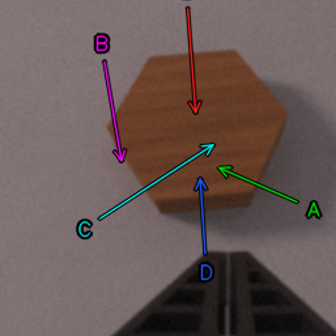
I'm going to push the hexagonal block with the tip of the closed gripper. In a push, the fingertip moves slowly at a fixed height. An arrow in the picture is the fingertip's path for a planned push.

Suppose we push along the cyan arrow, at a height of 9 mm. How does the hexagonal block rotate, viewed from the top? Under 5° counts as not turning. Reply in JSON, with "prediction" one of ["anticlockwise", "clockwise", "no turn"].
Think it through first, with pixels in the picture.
The push goes from (99, 218) to (212, 144).
In the picture, it goes mostly right.
The center of mass is at (198, 129).
The push's line passes below the center of mass.
Pushing right, below the center of mass, turns it counterclockwise.
Answer: {"prediction": "anticlockwise"}
